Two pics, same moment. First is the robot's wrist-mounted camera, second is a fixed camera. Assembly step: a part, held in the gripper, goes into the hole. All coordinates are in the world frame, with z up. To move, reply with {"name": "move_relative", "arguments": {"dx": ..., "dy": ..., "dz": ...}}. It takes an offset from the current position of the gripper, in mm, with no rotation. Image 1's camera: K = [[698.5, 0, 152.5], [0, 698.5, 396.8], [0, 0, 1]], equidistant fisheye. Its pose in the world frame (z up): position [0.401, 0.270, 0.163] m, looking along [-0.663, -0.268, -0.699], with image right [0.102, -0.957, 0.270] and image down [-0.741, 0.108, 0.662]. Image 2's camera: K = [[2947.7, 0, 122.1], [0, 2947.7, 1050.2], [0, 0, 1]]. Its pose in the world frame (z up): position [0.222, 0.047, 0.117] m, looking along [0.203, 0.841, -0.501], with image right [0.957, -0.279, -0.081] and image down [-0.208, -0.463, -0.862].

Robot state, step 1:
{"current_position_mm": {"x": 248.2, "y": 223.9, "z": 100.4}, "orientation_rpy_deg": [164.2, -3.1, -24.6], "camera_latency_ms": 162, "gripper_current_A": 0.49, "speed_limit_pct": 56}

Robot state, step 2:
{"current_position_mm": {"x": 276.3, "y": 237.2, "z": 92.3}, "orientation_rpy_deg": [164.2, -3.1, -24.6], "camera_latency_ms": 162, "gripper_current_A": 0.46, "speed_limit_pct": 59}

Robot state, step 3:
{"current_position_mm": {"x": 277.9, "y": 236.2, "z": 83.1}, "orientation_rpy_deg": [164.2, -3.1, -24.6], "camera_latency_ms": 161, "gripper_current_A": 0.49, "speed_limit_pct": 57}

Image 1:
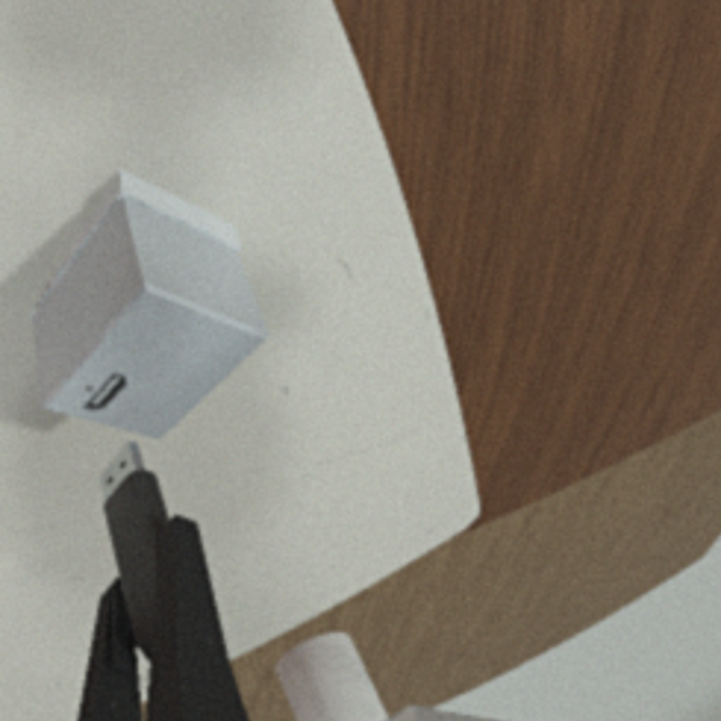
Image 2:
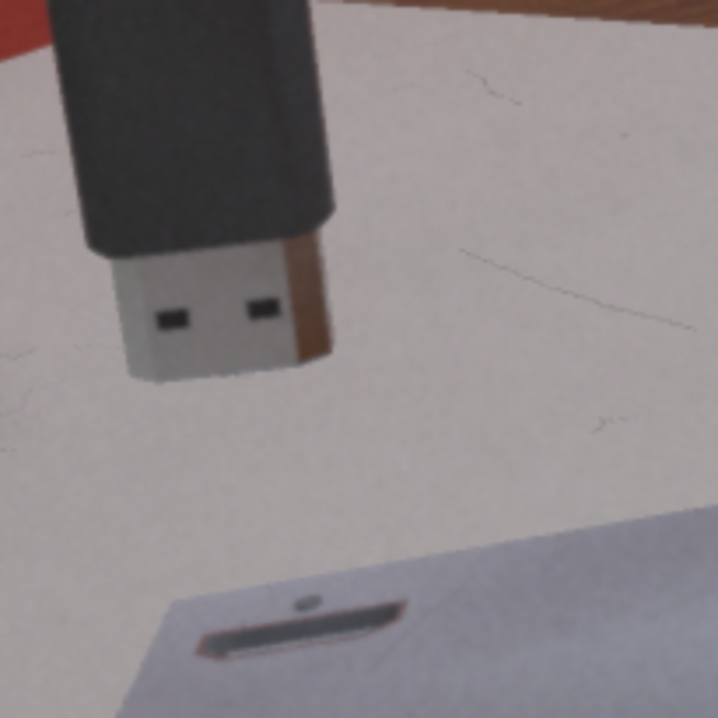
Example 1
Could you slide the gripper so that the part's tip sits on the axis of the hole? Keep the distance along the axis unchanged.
{"name": "move_relative", "arguments": {"dx": 0.3, "dy": 0.8, "dz": 0.0}}

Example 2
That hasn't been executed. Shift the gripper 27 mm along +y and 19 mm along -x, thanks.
{"name": "move_relative", "arguments": {"dx": -19.0, "dy": 27.0, "dz": 0.0}}

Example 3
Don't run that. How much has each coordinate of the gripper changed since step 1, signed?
{"x": 29.7, "y": 12.3, "z": -17.3}

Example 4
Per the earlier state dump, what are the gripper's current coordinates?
{"x": 277.9, "y": 236.2, "z": 83.1}

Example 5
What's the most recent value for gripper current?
0.49 A
